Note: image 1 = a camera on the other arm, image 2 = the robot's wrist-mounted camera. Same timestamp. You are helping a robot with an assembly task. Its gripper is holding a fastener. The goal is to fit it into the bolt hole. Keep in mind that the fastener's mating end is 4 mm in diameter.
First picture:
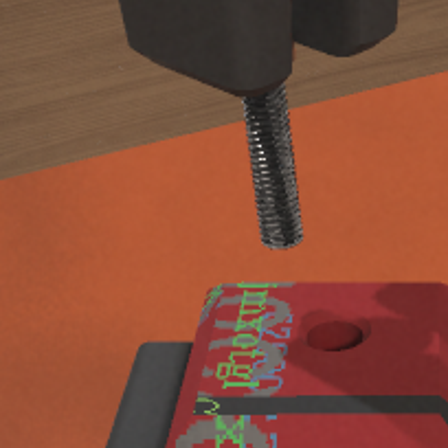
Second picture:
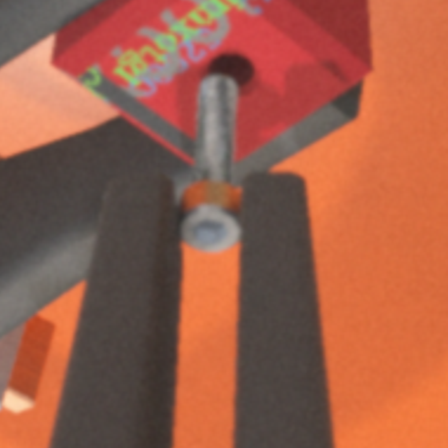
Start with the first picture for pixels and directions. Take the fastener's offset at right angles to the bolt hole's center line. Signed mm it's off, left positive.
4.2 mm
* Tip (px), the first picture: (282, 240)
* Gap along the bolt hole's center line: 8.0 mm
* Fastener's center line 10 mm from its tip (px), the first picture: (269, 140)
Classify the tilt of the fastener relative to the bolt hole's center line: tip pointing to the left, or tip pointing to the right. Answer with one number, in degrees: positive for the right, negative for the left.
+3
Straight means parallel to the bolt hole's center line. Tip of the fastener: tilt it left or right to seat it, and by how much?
Left by 3°
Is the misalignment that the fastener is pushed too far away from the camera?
Yes
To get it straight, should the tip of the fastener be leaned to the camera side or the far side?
Lean it 3° to the far side.
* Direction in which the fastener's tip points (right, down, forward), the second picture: [-0.02, -0.66, 0.75]
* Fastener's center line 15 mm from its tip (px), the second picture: (212, 186)
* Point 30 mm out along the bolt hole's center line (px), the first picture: (317, 25)
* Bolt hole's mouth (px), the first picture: (334, 330)
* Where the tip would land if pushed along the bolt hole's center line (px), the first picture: (287, 312)
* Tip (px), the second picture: (218, 88)
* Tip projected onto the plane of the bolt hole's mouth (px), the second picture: (220, 38)
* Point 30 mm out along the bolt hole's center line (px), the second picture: (222, 286)
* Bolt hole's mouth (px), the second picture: (230, 75)
